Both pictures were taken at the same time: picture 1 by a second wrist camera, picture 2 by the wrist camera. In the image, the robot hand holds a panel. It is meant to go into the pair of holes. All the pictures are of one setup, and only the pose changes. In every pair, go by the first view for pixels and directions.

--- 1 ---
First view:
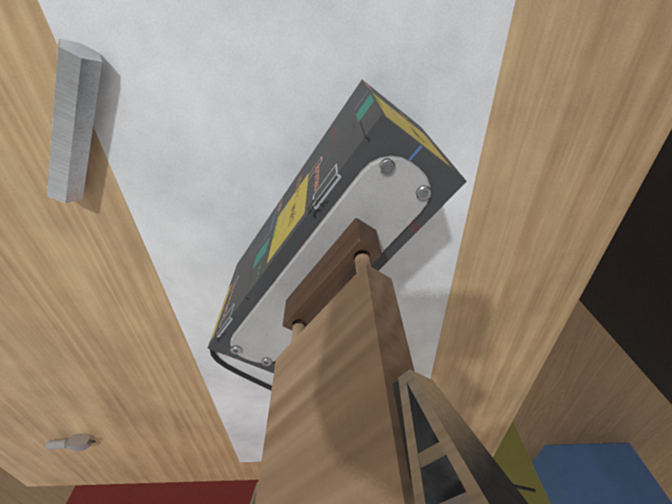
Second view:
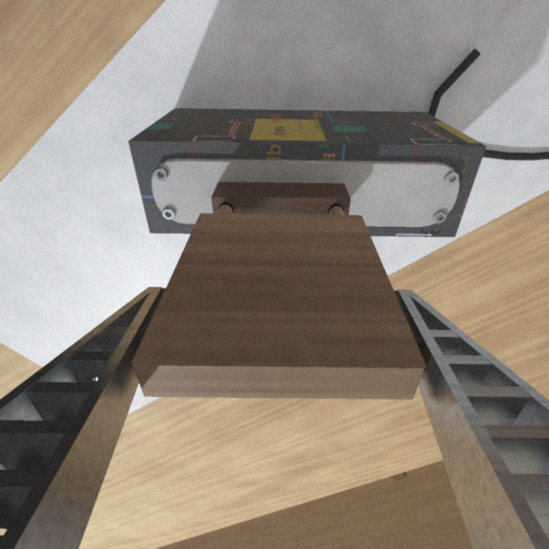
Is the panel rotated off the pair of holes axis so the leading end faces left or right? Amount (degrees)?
0°

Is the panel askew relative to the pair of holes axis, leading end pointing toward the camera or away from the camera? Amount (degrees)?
0°

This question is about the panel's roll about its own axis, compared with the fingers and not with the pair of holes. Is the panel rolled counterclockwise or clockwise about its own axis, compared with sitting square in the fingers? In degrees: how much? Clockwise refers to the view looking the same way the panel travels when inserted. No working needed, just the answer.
0°

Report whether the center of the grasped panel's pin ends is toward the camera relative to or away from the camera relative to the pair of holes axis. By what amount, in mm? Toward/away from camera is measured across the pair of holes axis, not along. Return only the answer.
0.0 mm

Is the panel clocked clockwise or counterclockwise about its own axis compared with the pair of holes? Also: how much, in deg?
0°
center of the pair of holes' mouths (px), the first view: (328, 293)

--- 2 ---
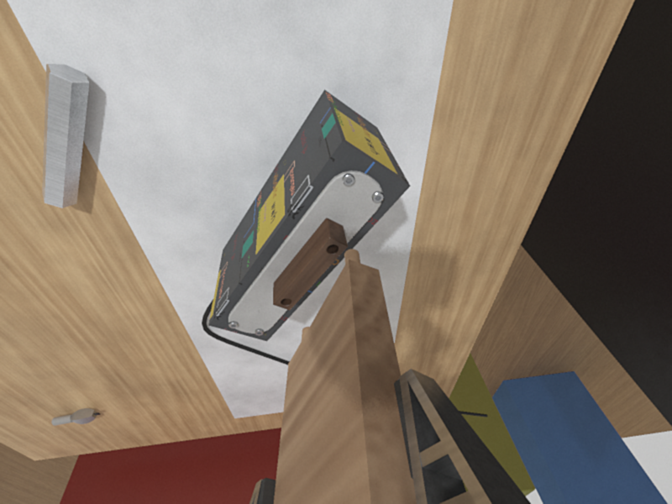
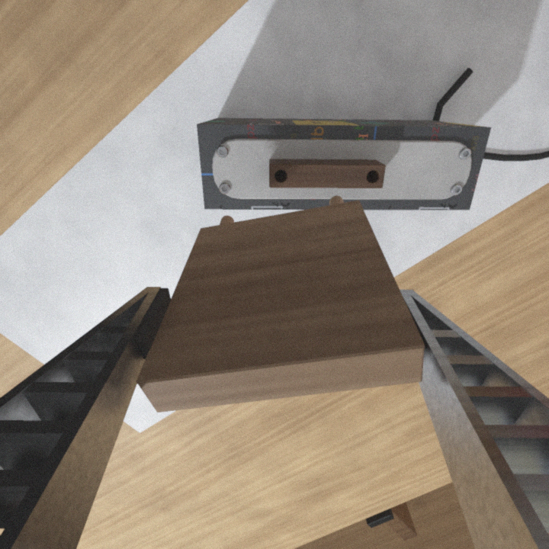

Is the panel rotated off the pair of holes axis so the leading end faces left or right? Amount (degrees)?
6° right

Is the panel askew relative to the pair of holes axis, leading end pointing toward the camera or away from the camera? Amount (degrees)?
7° away

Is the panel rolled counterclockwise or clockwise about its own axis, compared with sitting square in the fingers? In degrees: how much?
12° counterclockwise

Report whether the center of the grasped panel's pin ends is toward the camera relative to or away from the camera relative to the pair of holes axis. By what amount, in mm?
21.3 mm toward

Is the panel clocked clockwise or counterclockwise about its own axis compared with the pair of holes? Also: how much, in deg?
12° counterclockwise
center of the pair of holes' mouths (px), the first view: (308, 277)

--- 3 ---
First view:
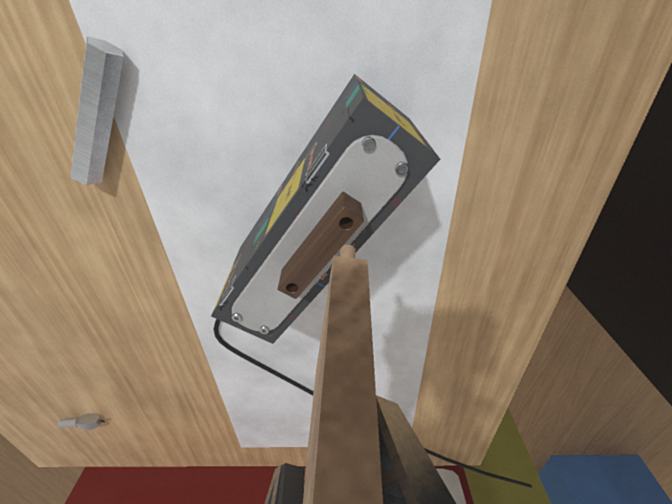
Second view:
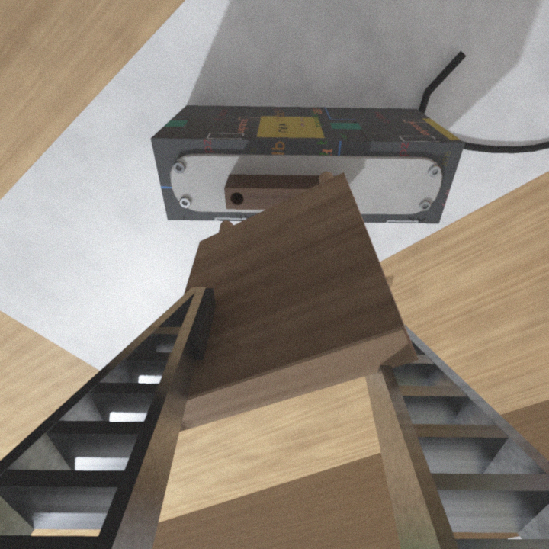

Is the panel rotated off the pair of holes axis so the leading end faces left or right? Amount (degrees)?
2° right

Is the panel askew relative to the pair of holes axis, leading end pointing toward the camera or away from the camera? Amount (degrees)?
0°

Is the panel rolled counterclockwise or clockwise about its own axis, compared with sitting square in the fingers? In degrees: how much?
28° counterclockwise

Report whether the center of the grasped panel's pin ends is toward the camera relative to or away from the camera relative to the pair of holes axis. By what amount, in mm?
1.2 mm away

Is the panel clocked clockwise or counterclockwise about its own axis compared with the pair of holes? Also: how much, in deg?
28° counterclockwise
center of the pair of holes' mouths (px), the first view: (317, 258)

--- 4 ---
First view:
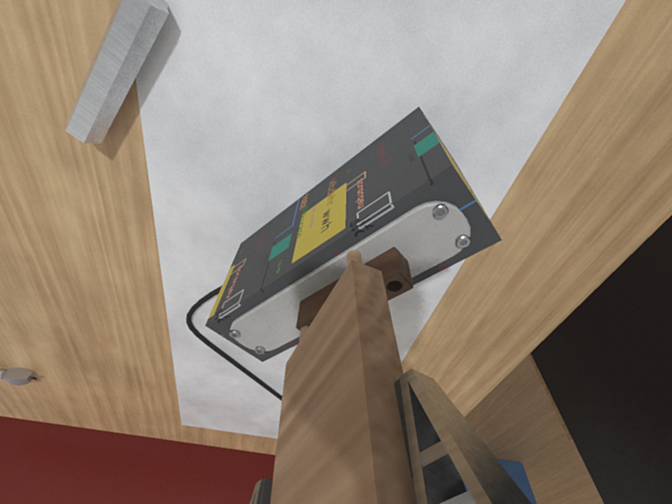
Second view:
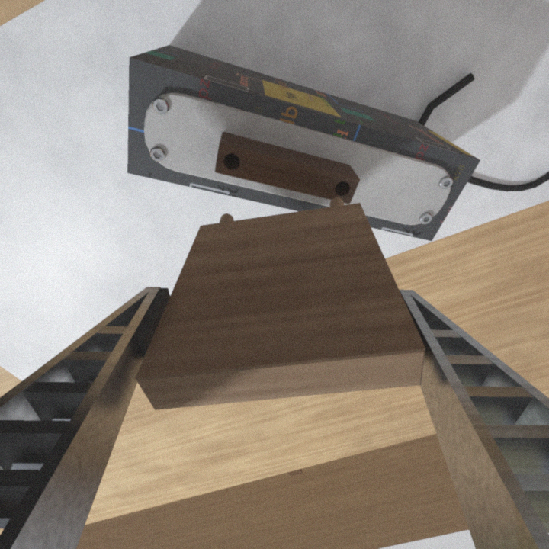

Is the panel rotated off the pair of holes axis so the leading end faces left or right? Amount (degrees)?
4° left

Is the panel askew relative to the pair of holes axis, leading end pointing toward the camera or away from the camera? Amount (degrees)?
3° away

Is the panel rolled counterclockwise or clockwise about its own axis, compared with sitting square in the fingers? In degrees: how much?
10° counterclockwise

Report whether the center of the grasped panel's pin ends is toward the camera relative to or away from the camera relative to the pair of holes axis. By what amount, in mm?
9.7 mm toward

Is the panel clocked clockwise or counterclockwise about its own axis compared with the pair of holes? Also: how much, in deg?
24° counterclockwise
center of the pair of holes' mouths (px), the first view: (350, 309)
